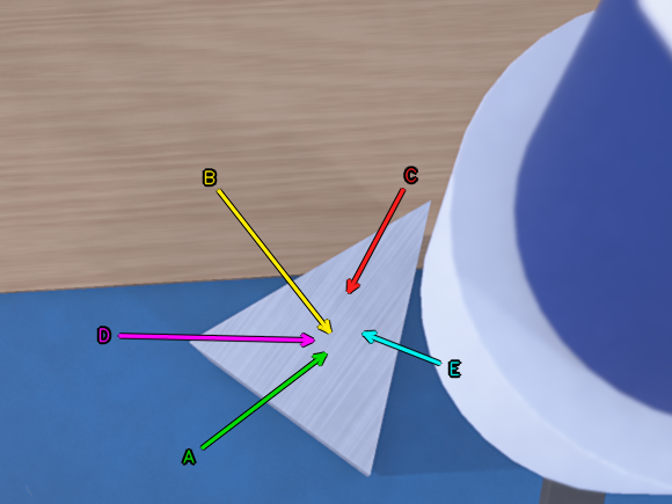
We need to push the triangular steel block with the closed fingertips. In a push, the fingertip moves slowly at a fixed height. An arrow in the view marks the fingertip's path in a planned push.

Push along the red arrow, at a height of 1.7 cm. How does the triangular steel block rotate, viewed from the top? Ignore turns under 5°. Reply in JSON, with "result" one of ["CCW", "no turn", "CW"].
{"result": "CW"}
